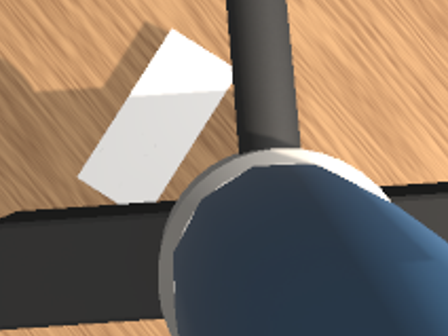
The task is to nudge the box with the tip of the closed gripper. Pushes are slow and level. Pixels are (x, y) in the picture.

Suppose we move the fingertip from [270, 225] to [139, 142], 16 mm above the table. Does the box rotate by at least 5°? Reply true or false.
true

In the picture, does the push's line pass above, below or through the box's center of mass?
Below it

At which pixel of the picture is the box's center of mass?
[158, 124]

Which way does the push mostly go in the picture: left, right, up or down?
left
